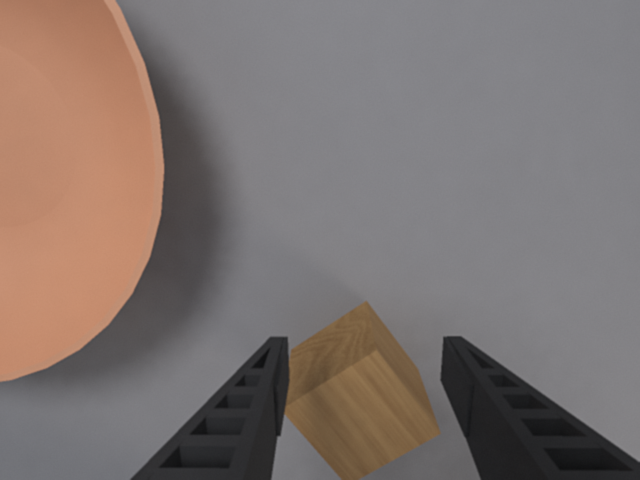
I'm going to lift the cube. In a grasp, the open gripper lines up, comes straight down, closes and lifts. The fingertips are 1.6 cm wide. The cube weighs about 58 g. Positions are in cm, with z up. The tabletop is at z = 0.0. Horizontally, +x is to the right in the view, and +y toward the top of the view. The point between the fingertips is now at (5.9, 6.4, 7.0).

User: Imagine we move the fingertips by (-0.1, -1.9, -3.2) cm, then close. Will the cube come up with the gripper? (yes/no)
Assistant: no

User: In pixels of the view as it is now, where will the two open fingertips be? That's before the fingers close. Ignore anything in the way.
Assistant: (294, 357) and (414, 357)
